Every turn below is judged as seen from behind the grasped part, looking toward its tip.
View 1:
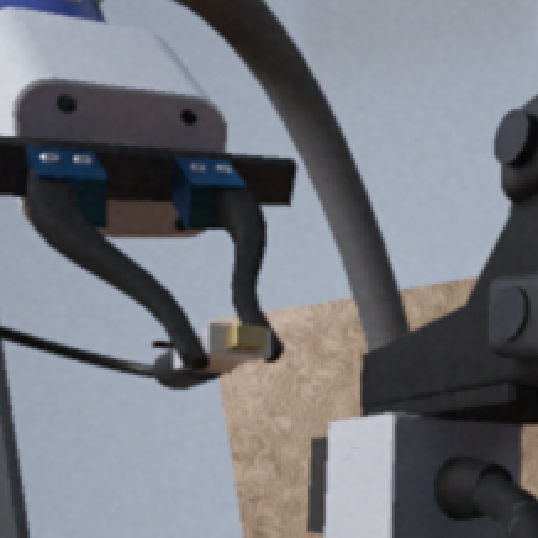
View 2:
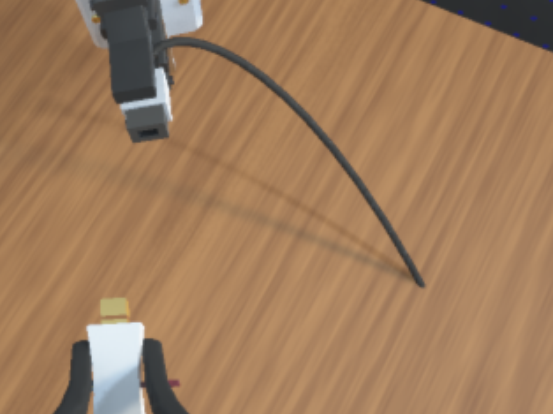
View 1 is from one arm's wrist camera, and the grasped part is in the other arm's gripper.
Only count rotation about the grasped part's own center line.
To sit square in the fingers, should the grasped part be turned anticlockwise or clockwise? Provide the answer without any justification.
clockwise

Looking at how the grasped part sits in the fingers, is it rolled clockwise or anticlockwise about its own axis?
anticlockwise
